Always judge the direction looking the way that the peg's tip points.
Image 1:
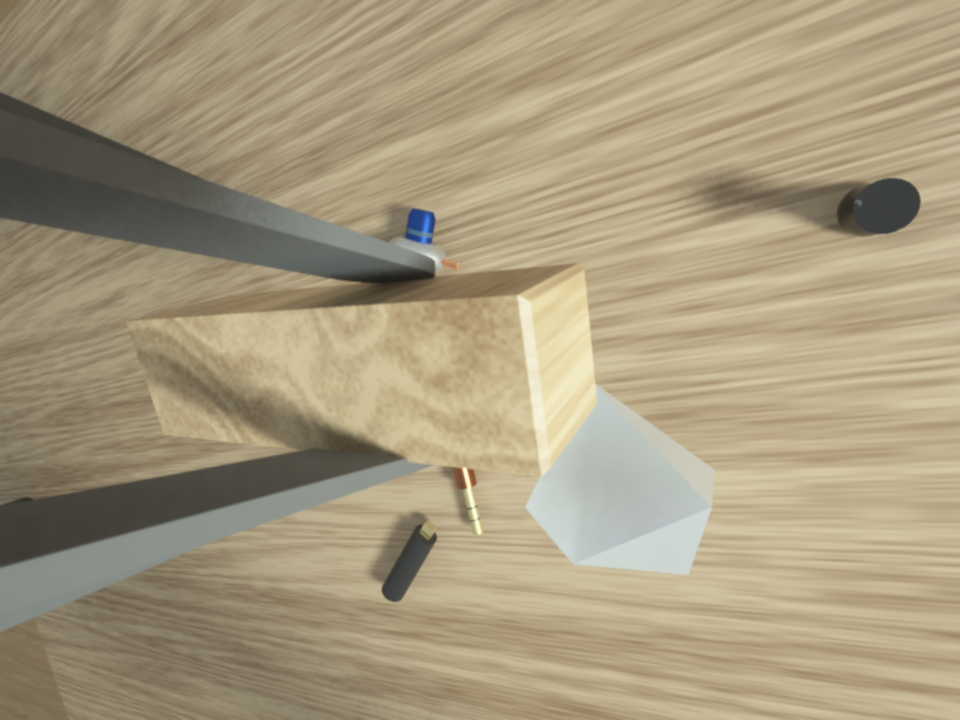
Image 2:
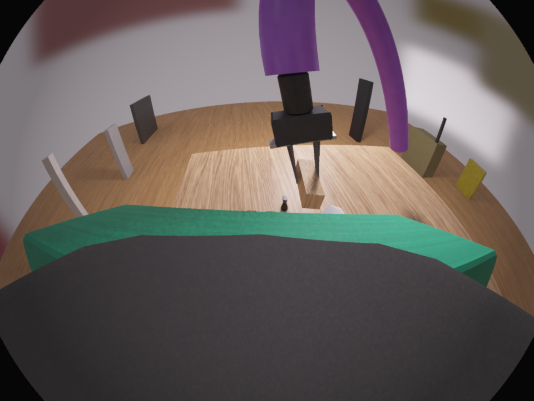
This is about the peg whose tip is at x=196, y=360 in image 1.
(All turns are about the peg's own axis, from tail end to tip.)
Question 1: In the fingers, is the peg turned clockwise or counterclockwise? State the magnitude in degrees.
18.2 deg counterclockwise
